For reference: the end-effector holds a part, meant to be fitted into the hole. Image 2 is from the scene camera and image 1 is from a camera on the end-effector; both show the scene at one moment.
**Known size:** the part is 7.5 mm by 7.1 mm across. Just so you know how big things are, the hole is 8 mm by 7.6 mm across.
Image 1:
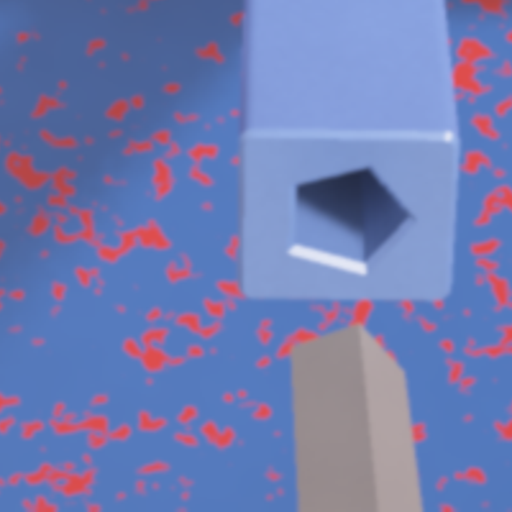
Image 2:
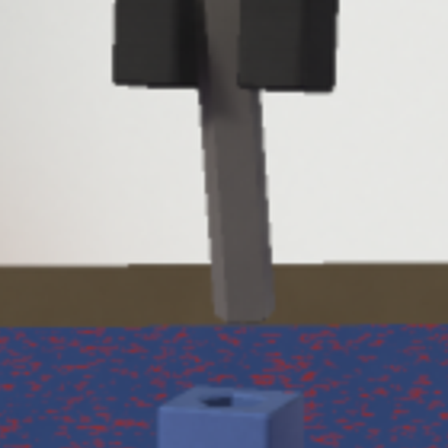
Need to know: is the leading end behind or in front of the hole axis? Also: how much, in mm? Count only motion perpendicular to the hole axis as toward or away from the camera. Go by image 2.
Behind, 3.7 mm
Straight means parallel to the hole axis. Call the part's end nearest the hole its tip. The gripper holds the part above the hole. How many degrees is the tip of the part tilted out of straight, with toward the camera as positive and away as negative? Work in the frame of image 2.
-6°
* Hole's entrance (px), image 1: (346, 220)
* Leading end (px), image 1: (342, 372)
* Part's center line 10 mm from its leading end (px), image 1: (351, 478)
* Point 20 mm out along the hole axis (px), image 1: (353, 447)
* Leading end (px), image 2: (245, 316)
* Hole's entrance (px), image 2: (231, 399)
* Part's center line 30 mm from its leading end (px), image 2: (228, 77)
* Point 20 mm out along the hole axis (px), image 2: (232, 237)
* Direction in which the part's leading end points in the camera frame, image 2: [0.09, 0.93, 0.34]
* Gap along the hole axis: 9.7 mm
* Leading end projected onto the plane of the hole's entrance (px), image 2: (245, 393)
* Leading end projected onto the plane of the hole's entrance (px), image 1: (339, 268)
